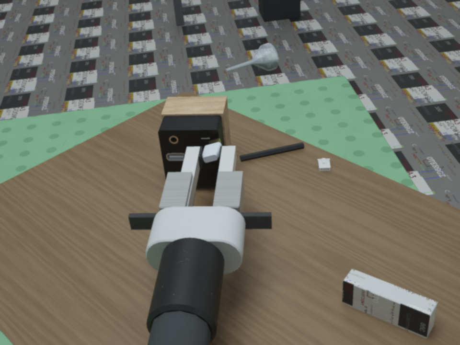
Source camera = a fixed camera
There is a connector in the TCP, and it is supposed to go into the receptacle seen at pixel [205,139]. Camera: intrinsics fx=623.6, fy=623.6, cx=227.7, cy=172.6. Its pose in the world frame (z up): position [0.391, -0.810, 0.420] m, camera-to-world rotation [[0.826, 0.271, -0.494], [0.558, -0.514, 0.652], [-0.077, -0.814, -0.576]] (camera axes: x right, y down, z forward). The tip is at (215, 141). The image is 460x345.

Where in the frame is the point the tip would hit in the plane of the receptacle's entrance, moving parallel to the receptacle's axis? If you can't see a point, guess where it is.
(216, 137)

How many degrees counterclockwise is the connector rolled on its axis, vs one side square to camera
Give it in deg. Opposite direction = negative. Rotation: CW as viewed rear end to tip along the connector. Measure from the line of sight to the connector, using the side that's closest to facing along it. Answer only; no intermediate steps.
+35.6

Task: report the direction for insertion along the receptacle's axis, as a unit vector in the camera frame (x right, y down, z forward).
[0.10, -0.58, 0.81]

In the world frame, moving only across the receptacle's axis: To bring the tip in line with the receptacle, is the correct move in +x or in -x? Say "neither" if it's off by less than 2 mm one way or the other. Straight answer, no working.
-x

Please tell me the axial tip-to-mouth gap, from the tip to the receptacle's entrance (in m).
0.0079 m

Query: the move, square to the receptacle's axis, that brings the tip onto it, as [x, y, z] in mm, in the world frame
[-10.6, -5.6, -2.9]

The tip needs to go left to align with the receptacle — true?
yes

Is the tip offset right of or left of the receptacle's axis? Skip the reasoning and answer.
right

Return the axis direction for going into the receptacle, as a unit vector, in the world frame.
[-0.47, 0.88, 0.00]

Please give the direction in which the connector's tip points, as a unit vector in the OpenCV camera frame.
[0.13, -0.56, 0.82]

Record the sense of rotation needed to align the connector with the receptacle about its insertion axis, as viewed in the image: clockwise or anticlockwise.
clockwise

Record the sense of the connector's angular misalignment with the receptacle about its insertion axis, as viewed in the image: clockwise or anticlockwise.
anticlockwise

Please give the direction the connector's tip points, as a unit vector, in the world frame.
[-0.45, 0.89, -0.03]

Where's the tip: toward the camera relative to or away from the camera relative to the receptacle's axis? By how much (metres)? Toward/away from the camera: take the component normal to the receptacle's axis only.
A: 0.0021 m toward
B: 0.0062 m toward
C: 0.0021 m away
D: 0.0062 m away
B

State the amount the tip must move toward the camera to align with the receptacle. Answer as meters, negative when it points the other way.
-0.0062

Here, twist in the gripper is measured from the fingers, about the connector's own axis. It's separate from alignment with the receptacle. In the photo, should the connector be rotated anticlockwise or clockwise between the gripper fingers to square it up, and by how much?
It should be rotated 16.9° clockwise between the fingers.

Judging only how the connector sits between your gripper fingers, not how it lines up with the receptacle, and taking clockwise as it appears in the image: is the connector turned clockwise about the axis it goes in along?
No

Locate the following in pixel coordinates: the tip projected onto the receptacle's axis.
(204, 143)

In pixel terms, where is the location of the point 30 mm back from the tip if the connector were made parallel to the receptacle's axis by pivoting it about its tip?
(211, 156)
